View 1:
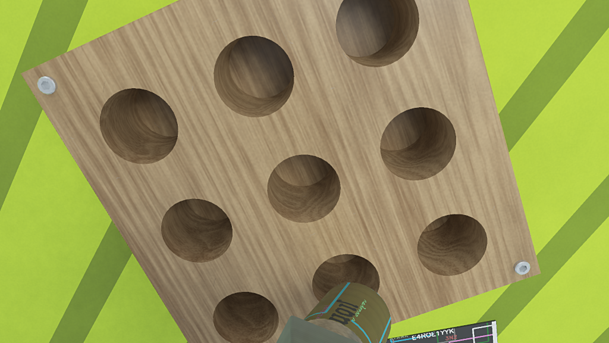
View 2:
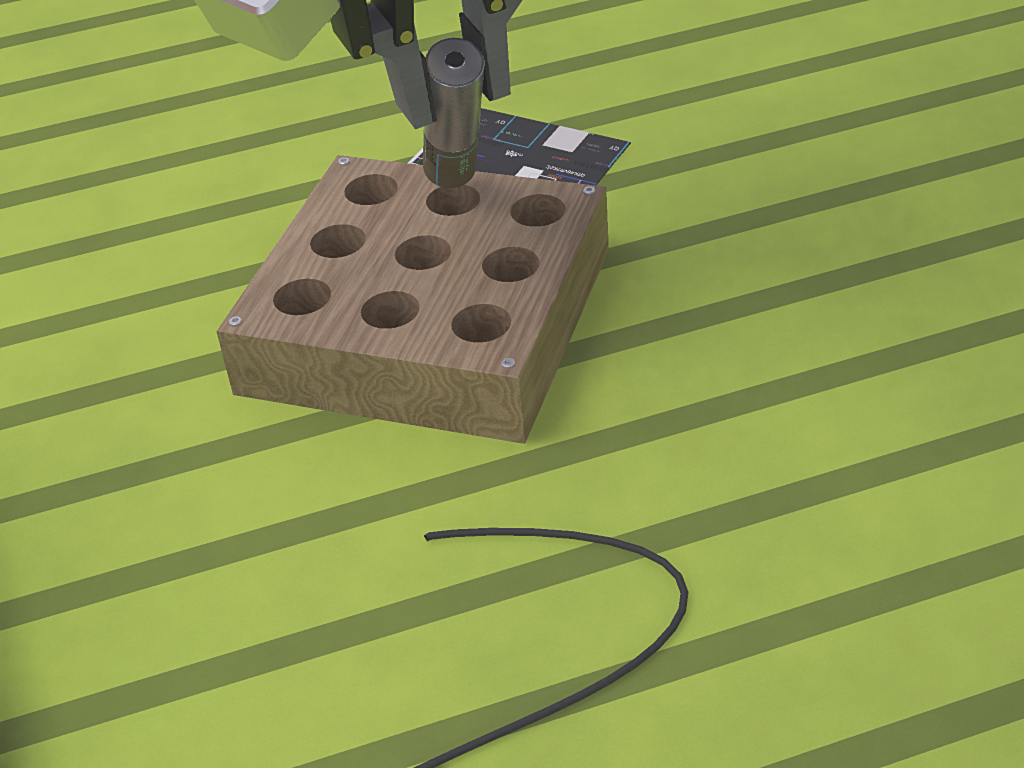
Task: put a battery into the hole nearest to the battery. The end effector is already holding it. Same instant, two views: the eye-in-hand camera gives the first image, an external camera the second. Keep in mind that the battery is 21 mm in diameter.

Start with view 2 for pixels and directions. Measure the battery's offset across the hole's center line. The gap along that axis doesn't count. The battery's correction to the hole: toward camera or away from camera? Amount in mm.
Toward camera, 1.6 mm.

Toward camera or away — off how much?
1.6 mm away from the camera.

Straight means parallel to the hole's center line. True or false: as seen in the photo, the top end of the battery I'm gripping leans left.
False

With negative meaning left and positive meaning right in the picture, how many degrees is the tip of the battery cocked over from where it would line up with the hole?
-5°

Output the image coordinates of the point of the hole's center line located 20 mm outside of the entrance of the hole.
[448, 157]

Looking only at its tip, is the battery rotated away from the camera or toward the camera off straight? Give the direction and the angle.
Away from the camera, 25°

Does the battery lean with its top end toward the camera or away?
toward

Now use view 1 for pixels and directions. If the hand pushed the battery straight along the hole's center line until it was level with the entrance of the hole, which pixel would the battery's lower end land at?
[348, 287]

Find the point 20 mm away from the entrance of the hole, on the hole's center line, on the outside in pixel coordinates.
[353, 325]

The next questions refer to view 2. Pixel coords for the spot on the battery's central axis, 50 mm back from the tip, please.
[453, 93]

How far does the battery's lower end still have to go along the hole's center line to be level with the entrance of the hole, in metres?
0.0152 m

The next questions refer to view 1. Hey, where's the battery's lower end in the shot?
[355, 317]

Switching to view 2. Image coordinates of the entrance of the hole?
[453, 199]

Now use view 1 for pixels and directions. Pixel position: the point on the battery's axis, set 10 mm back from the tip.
[346, 332]

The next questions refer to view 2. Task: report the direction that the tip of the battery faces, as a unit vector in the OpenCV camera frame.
[-0.06, 0.39, 0.92]

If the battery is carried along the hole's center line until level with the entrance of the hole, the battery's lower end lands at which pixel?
[453, 197]

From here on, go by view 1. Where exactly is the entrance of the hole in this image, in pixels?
[345, 283]

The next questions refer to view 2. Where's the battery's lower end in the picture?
[449, 165]

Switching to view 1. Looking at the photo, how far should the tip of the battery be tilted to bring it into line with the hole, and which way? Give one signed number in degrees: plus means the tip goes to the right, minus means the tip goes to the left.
-18°

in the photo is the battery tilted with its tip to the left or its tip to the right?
right
